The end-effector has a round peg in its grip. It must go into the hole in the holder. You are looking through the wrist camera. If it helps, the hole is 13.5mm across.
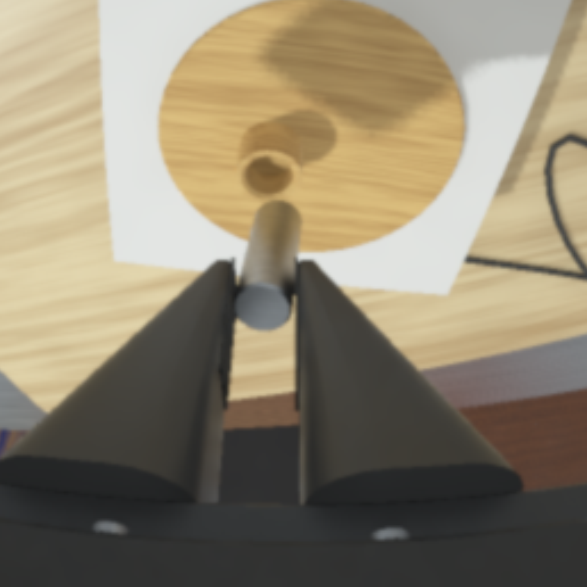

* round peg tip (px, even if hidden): [278, 220]
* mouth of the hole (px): [268, 178]
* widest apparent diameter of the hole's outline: 49 px
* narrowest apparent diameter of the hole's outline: 38 px
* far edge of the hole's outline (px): [268, 196]
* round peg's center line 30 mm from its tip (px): [265, 291]
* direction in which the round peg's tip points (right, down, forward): [0.07, -0.46, 0.89]
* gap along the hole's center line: 24 mm
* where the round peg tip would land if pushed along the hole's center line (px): [280, 159]
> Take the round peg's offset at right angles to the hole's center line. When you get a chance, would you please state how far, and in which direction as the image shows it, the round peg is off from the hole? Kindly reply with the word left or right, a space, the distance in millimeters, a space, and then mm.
right 3 mm
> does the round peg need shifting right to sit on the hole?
no
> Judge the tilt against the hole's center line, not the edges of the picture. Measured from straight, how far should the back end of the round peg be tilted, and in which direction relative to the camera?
14°, away from the camera
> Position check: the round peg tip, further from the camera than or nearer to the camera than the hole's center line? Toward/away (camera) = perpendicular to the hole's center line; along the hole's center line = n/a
nearer
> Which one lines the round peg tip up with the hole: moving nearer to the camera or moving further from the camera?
further
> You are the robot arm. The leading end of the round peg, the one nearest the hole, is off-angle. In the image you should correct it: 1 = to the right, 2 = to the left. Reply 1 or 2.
2
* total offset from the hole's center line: 7 mm
